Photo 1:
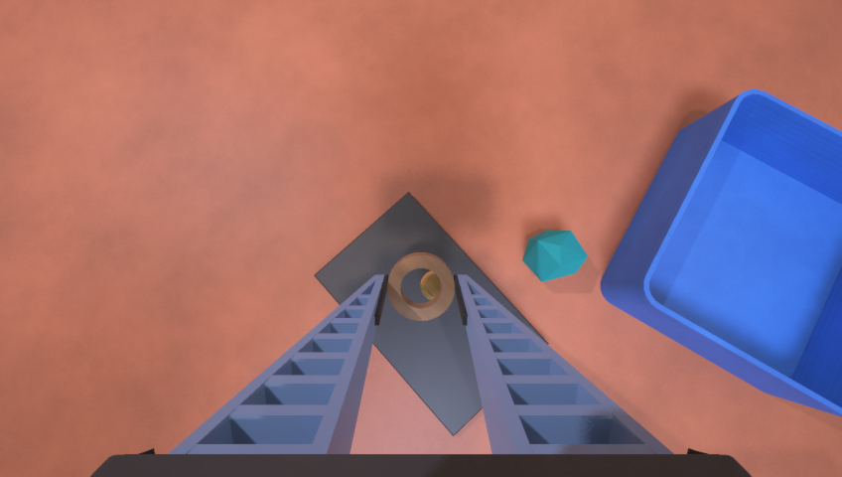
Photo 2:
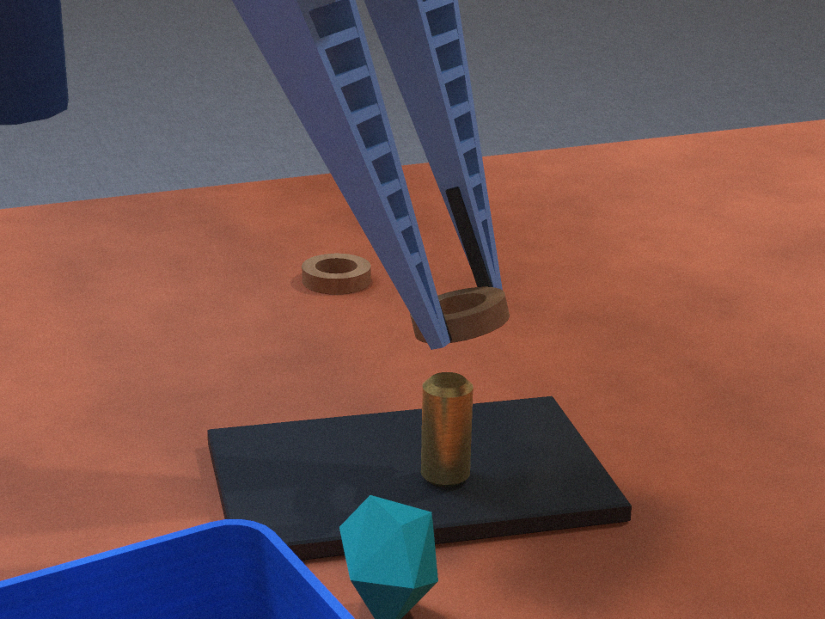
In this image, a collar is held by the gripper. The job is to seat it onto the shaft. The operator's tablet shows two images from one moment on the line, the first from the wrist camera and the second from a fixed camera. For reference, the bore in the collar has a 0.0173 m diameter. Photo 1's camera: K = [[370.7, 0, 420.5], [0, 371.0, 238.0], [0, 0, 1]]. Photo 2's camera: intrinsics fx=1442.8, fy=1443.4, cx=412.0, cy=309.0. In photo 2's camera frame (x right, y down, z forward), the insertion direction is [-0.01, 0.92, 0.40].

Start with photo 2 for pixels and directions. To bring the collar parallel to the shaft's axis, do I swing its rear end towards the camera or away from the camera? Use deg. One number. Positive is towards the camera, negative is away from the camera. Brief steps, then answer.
If it were straight, the collar would be seen about 66° from end-on
It's seen about 73° from end-on
Its rear end leans 73 - 66 = 7° away from the camera, so its leading end points towards the camera
Final answer: +7
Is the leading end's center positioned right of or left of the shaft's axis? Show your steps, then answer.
Leading end at x=462, y=326, shaft at x=447, y=380
Gap along the axis ≈ 14.6 mm
Pushed straight on, it lands at x=461, y=371
Its miss has a component of 12.9 px right
Scale that way ≈ 3.41 px/mm
Offset = 12.9 / 3.41 = 3.8 mm
Final answer: Right
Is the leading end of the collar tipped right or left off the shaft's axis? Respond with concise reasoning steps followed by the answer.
Leading end at x=462, y=326
10 mm back along its center line: x=455, y=294
If it were straight, that would be at x=463, y=294
The difference has a component of 8.4 px left
At about 3.46 px/mm, that's 8.4 / 3.46 = 2.4 mm
Its rear end leans asin(2.4 / 10) = 14° that way, so its leading end points right
Final answer: Right
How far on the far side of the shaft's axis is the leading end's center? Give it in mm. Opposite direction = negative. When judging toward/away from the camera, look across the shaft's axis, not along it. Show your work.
Leading end at x=462, y=326, shaft at x=447, y=380
Gap along the axis ≈ 14.6 mm
Pushed straight on, it lands at x=461, y=371
Its miss has a component of 9.2 px away from the camera
Scale that way ≈ 1.49 px/mm
Offset = 9.2 / 1.49 = 6.2 mm
Final answer: +6.2
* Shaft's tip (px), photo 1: x=436, y=285
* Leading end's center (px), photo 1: x=420, y=284
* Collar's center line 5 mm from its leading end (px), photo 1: x=421, y=287
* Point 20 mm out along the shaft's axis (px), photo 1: x=437, y=285
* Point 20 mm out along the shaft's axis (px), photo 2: x=449, y=317
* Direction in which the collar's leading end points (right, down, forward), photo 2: [0.22, 0.93, 0.28]
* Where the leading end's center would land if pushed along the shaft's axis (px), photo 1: x=420, y=284
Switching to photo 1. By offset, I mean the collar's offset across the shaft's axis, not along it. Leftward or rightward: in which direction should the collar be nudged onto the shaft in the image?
Rightward
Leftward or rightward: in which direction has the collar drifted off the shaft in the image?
Leftward
